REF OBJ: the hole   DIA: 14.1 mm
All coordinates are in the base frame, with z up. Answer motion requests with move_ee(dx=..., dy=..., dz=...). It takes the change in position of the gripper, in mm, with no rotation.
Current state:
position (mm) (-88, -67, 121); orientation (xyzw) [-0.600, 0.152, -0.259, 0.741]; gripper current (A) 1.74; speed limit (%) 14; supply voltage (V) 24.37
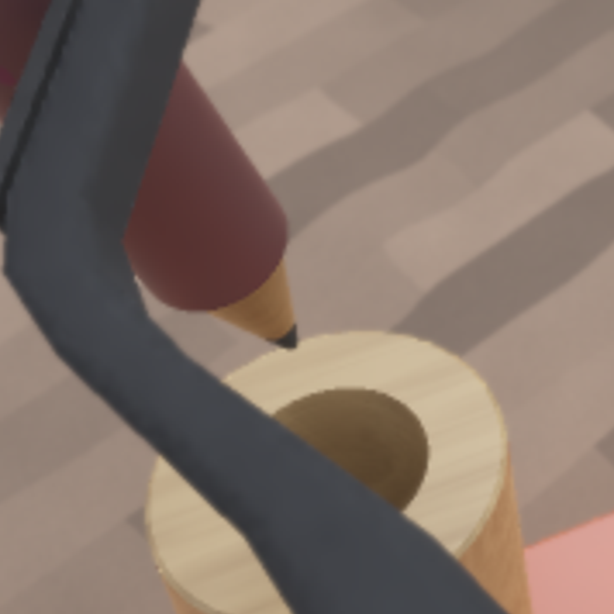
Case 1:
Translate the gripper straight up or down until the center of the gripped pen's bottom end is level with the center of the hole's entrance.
move_ee(dx=0, dy=0, dz=-12)

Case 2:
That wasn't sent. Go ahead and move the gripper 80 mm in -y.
move_ee(dx=0, dy=-80, dz=0)

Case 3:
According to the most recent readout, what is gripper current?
1.74 A
